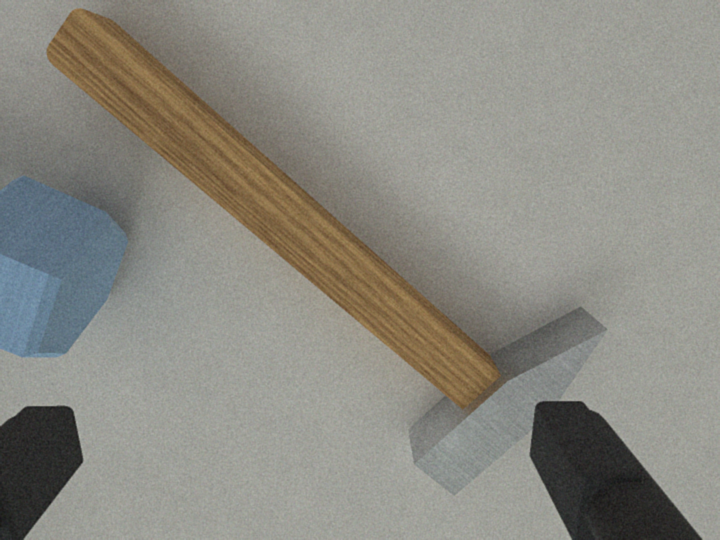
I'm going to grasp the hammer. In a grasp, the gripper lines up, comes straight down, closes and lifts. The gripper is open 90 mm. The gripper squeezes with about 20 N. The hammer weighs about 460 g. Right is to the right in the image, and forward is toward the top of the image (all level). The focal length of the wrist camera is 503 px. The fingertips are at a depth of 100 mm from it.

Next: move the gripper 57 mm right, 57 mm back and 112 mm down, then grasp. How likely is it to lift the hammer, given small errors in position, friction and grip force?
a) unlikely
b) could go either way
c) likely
b
